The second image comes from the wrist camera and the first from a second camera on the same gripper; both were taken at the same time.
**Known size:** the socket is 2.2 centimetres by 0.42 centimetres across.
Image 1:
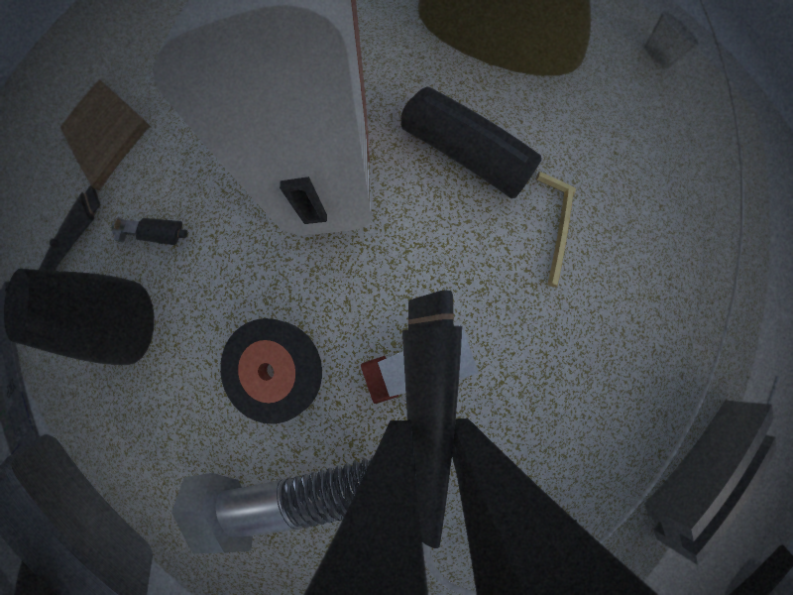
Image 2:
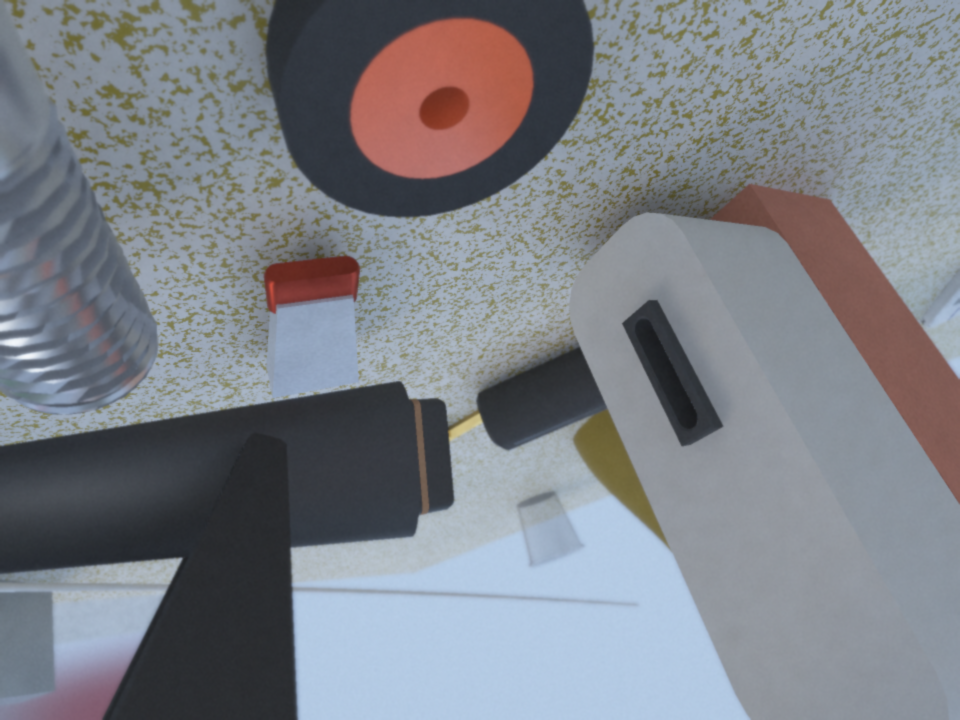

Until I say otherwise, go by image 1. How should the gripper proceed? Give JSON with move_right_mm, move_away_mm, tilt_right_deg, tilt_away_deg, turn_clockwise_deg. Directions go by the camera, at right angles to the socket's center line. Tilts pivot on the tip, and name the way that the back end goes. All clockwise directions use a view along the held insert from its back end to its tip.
{"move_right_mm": -32.9, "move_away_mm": -0.3, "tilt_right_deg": 5, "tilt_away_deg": 0, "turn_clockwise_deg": -22}

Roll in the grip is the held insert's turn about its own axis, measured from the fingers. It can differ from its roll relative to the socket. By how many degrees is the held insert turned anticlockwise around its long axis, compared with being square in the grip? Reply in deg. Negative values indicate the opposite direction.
-22

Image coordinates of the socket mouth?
(305, 207)

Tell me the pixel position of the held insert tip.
(428, 296)

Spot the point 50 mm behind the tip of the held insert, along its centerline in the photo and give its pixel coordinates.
(427, 474)

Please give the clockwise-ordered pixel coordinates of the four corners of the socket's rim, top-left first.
(288, 192), (303, 190), (320, 220), (307, 221)

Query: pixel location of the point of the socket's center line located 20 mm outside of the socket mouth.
(306, 274)

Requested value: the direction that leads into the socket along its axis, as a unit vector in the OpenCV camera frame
[-0.08, -0.99, 0.15]

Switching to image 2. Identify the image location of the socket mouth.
(663, 371)

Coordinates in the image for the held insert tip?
(445, 452)

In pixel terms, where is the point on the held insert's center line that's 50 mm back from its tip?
(154, 489)

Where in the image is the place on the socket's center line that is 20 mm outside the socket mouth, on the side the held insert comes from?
(580, 379)

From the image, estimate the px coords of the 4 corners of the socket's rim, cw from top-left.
(630, 327), (645, 314), (699, 421), (682, 431)

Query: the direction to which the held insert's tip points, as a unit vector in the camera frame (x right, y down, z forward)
[0.79, -0.01, 0.61]

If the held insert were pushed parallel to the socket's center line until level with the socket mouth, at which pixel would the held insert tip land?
(556, 435)

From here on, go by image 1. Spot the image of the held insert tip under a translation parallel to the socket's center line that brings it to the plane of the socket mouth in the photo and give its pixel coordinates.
(418, 201)

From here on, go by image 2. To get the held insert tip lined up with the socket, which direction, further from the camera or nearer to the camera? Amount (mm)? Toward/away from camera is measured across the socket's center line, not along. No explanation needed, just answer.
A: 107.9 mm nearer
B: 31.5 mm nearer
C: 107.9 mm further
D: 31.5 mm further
B

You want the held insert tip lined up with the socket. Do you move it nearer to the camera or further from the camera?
Nearer
